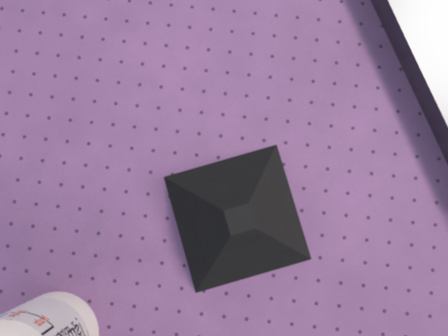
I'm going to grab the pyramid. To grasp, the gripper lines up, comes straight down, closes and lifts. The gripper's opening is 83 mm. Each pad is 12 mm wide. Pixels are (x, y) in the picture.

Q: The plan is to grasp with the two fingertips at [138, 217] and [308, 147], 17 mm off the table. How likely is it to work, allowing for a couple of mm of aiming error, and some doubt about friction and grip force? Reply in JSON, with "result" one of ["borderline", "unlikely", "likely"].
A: {"result": "unlikely"}
